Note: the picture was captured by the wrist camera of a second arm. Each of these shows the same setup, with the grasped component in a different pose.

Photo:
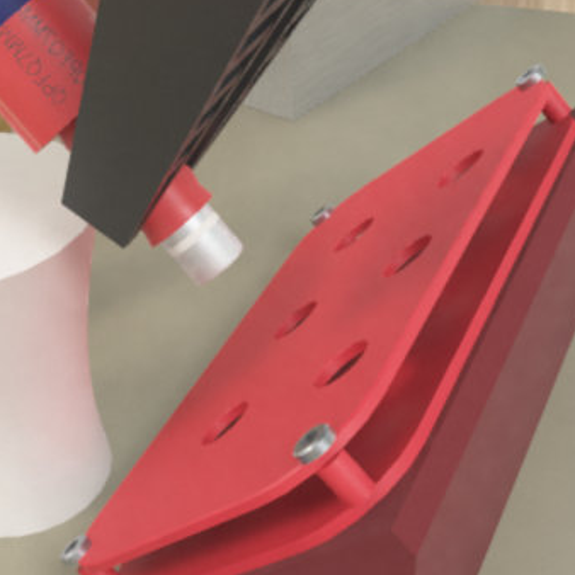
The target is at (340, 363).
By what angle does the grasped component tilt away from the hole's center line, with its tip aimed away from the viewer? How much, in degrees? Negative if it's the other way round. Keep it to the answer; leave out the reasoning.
0
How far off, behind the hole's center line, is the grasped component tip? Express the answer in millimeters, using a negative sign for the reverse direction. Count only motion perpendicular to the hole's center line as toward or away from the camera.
3.8
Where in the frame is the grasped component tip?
(221, 266)
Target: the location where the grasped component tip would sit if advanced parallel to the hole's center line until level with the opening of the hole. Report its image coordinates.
(318, 374)

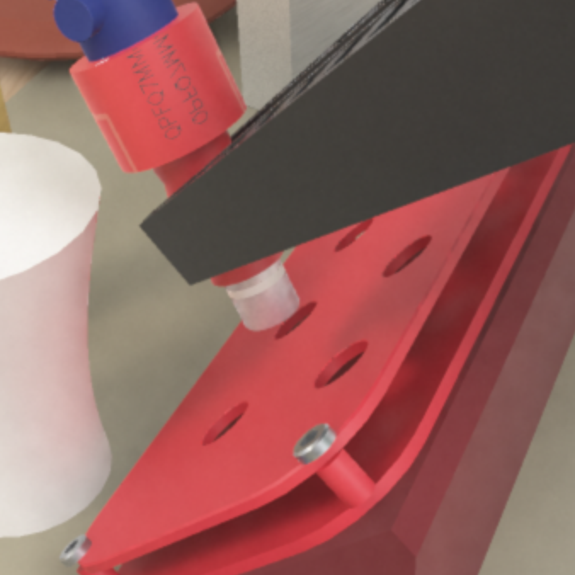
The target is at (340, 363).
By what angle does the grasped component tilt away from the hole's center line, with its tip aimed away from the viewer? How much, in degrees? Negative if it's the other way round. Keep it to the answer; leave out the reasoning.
11
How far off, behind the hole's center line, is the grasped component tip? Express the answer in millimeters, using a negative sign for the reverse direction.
2.6
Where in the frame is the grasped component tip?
(273, 314)
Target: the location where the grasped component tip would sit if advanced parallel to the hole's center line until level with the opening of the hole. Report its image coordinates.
(324, 371)

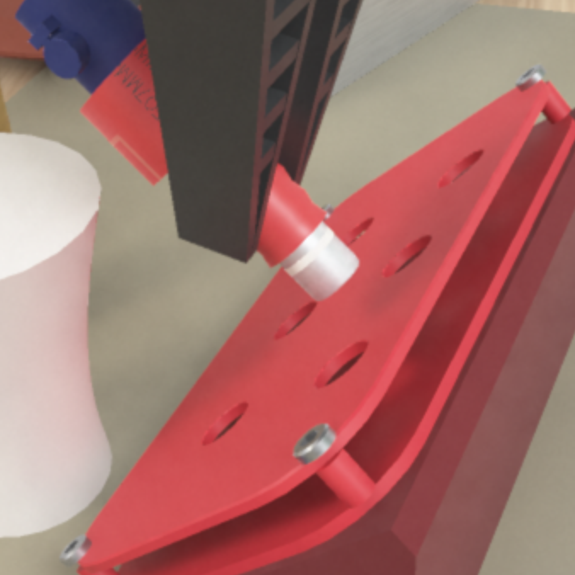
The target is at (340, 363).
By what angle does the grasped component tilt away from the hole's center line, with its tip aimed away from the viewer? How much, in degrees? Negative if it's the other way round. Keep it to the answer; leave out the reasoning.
-2
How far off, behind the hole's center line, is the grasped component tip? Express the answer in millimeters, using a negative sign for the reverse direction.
6.0
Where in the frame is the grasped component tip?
(338, 281)
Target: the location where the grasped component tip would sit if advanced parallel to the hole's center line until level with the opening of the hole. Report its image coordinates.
(373, 321)

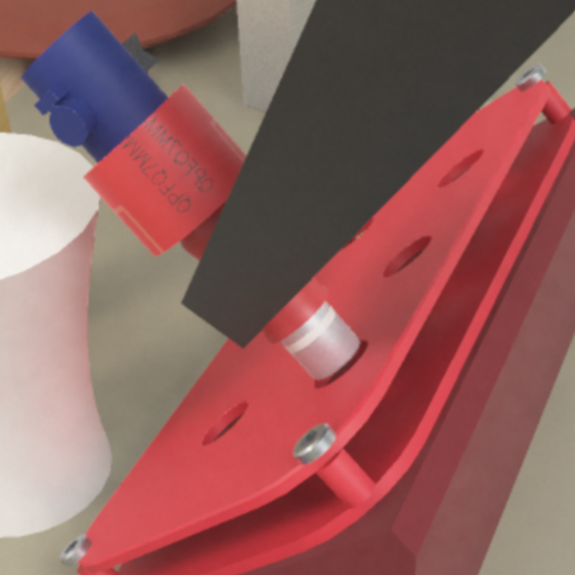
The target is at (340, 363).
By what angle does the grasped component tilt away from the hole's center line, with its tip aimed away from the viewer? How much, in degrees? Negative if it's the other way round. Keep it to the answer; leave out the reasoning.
0
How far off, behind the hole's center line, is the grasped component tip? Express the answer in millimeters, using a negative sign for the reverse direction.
0.0
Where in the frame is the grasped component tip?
(337, 360)
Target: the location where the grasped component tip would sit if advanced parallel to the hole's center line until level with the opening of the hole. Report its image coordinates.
(340, 363)

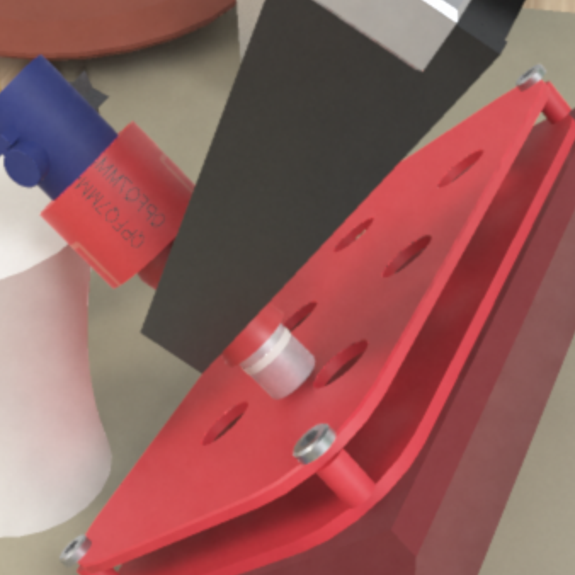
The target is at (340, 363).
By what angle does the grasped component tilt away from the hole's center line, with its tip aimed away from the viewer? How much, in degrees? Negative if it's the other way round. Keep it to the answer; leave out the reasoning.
1
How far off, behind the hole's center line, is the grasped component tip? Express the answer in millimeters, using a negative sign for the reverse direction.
5.9
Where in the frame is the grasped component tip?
(294, 379)
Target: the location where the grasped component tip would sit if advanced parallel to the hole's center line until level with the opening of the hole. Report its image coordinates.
(300, 385)

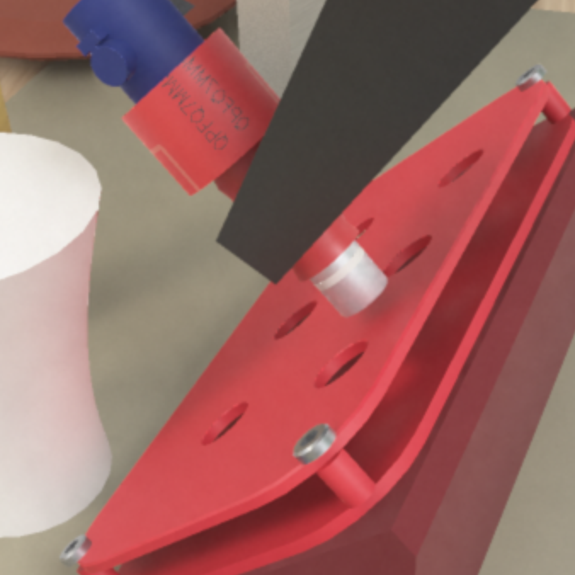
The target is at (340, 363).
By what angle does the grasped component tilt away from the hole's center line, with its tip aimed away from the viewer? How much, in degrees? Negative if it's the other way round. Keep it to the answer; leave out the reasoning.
0
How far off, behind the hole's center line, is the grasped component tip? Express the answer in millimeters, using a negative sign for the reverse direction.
8.0
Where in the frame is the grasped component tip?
(365, 298)
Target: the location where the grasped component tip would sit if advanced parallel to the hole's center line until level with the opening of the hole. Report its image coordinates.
(378, 312)

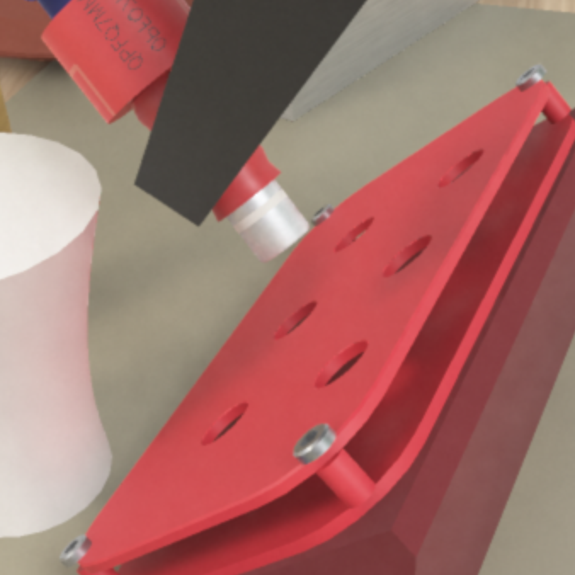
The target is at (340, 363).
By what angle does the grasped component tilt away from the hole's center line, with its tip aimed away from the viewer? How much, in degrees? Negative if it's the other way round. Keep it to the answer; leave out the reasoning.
-4
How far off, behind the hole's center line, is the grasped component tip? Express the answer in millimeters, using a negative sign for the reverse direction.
3.4
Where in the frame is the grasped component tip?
(286, 245)
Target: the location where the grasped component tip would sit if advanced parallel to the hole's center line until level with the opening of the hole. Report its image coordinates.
(364, 334)

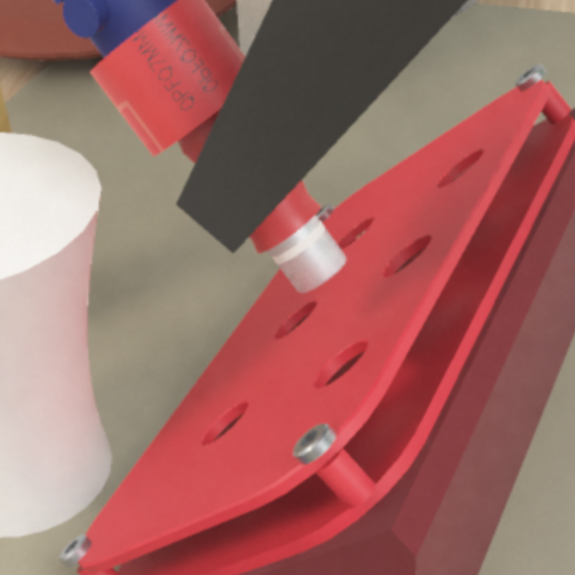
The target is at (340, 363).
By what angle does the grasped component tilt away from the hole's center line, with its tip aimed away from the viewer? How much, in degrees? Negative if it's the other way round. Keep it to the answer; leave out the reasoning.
0
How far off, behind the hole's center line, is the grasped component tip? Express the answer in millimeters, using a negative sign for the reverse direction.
7.7
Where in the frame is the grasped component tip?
(323, 275)
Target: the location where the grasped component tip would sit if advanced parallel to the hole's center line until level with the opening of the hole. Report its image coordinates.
(365, 324)
